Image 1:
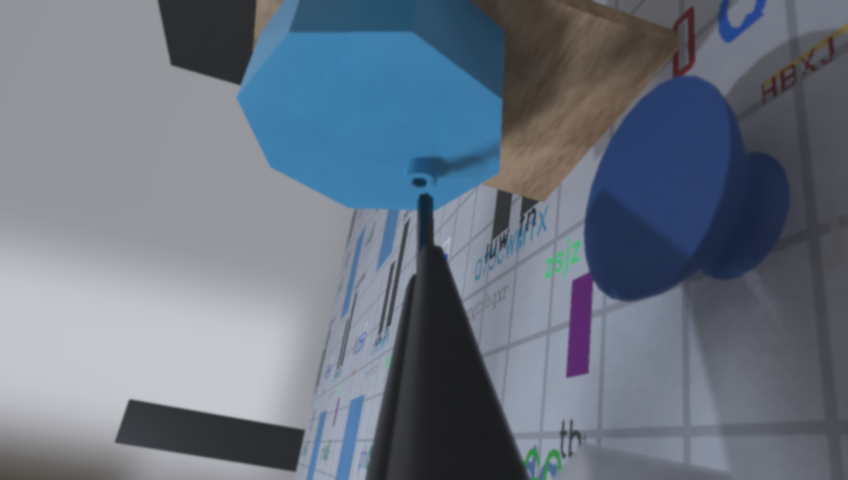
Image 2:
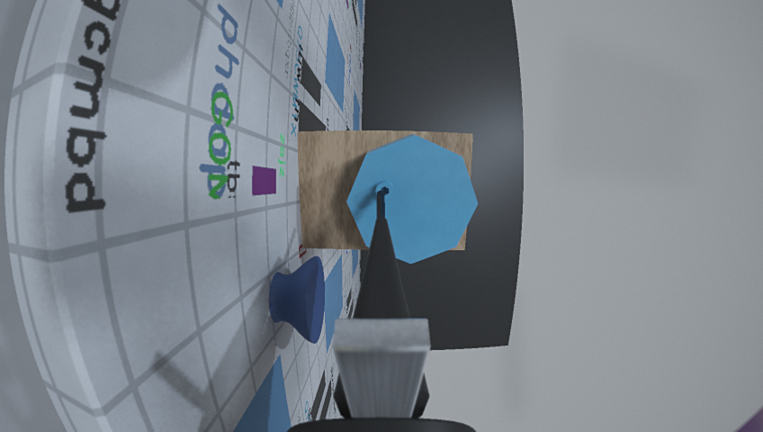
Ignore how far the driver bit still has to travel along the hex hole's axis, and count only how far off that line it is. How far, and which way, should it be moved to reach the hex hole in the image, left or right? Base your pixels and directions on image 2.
2.4 mm right
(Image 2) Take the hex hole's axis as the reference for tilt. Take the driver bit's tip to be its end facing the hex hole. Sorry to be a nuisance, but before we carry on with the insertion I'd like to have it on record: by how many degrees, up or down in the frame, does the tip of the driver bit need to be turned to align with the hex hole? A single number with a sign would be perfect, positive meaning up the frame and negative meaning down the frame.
-22°
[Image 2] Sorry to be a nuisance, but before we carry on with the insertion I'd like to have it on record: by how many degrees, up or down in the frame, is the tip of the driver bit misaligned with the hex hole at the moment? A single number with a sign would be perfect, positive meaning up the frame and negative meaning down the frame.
+22°
